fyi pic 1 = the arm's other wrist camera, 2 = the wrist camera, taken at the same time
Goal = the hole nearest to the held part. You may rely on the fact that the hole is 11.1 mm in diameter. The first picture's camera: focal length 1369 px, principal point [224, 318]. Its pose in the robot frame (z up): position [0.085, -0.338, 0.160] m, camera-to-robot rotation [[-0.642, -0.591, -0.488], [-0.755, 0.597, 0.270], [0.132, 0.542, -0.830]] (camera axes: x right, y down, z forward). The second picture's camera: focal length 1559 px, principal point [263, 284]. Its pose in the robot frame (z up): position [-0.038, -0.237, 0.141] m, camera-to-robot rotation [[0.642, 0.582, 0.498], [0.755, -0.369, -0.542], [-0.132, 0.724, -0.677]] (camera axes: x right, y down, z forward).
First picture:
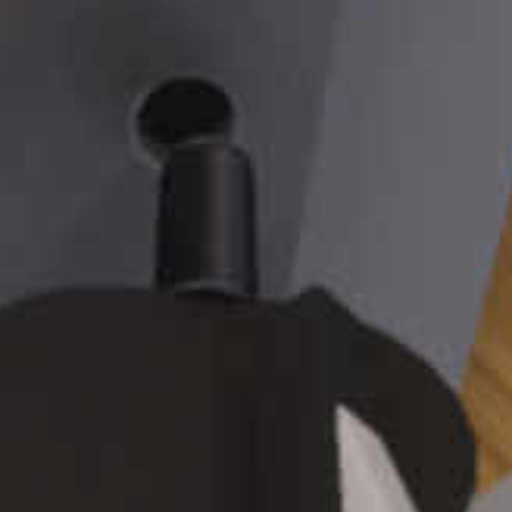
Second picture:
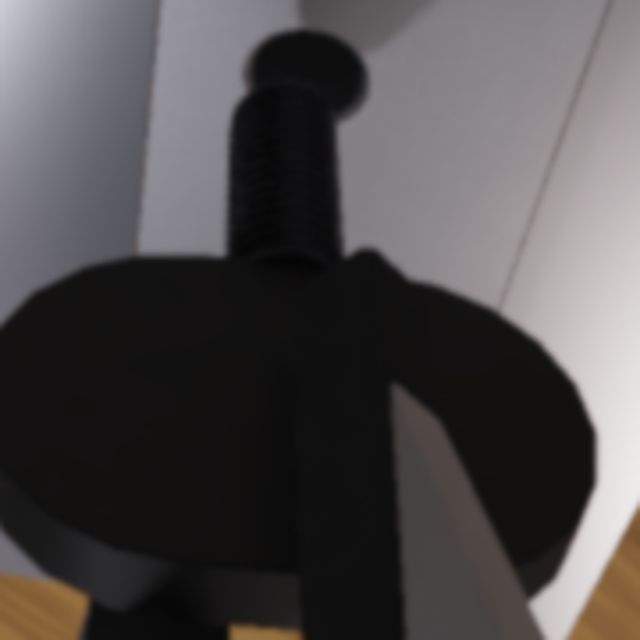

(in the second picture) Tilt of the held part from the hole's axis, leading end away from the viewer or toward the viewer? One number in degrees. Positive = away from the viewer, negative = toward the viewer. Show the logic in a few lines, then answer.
If it were straight, the held part would be seen about 42° from end-on
It's seen about 34° from end-on
Its tail end leans 42 - 34 = 8° toward the viewer, so its leading end points away from the viewer
Answer: +8
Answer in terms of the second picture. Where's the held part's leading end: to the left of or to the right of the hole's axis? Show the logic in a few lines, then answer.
Leading end at [282, 124], hole at [306, 79]
Gap along the axis ≈ 8.4 mm
Pushed straight in, it lands at [293, 65]
Its miss has a component of 14.8 px to the left
Scale that way ≈ 10.51 px/mm
Offset = 14.8 / 10.51 = 1.4 mm
Answer: left
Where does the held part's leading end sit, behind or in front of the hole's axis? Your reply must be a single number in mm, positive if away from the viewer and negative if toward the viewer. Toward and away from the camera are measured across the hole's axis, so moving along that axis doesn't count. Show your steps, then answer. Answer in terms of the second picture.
The second picture: leading end at [282, 124], hole at [306, 79]
The first picture: leading end at [207, 173], hole at [186, 126]
Let g be the gap along the axis, d the offset away from the second picture's camera, and s the offset to the right in the second picture
s ≈ -1.4 mm
In the second picture it looks 4.3 mm out along the axis: 0.64 g + 0.77 d + 0.01 s = 4.3
In the first picture it looks 5.3 mm out along the axis: 0.44 g - 0.85 d - 0.3 s = 5.3
Solving: g = 8.4 mm, d = -1.4 mm
Answer: -1.4
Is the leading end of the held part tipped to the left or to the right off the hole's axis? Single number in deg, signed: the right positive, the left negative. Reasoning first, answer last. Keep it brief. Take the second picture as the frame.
Leading end at [282, 124]
50 mm back along its center line: [289, 548]
If it were straight, that would be at [193, 595]
The difference has a component of 84.6 px to the right
At about 14.69 px/mm, that's 84.6 / 14.69 = 5.8 mm
Its tail end leans asin(5.8 / 50) = 7° that way, so its leading end points to the left
Answer: -7
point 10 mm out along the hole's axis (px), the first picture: [197, 167]
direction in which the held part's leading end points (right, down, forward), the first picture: [0.00, -0.64, 0.77]
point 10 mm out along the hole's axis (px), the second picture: [293, 149]
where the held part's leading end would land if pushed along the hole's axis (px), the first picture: [198, 138]
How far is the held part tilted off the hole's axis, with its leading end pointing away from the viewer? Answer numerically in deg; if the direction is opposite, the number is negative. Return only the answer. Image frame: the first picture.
-5
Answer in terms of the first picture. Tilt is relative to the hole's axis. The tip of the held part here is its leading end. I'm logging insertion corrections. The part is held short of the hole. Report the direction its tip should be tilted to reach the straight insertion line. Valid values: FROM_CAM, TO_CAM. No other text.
FROM_CAM
